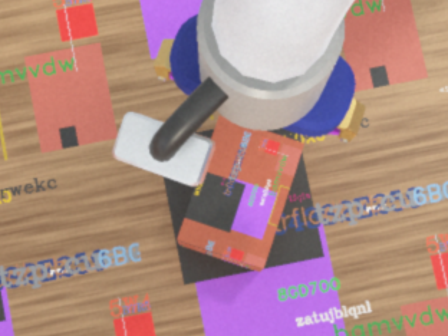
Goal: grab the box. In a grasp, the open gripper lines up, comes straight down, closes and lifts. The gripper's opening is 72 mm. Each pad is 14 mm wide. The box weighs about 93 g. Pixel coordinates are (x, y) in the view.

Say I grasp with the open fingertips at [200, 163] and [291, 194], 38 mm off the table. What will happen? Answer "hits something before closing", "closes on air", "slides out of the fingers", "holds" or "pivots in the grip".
holds
